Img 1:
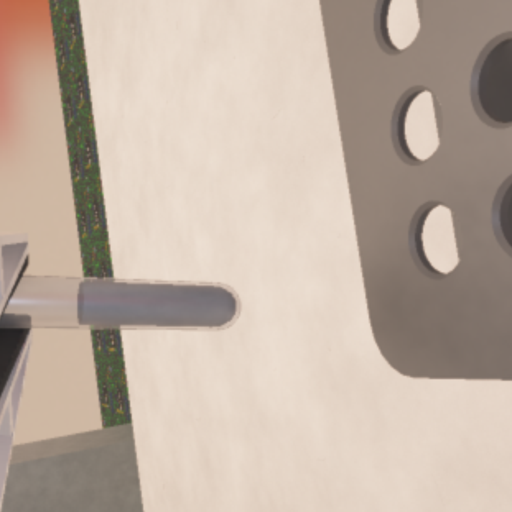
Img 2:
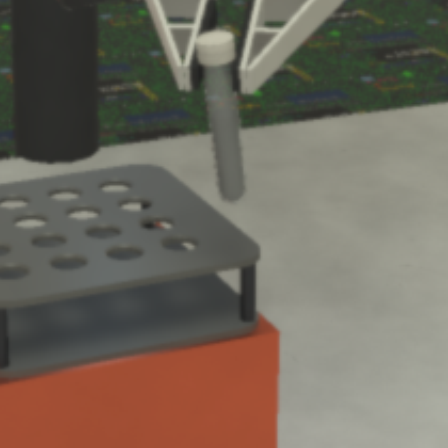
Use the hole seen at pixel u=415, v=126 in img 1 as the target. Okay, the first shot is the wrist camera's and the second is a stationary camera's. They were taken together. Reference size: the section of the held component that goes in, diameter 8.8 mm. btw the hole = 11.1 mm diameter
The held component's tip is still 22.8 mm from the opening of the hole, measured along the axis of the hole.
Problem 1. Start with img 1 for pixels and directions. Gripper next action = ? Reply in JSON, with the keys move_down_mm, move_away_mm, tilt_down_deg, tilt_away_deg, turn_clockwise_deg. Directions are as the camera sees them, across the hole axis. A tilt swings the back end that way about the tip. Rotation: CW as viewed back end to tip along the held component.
{"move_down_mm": -28.2, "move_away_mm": -23.7, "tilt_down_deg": 8, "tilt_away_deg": -4, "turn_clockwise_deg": 0}
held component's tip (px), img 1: (239, 307)
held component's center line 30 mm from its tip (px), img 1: (74, 302)
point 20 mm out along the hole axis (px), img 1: (307, 129)
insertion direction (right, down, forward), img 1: [0.92, -0.11, 0.37]
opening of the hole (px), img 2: (124, 252)
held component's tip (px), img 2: (234, 202)
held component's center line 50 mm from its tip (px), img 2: (215, 45)
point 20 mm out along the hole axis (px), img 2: (123, 192)
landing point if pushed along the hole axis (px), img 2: (233, 272)
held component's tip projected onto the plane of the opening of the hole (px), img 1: (344, 293)
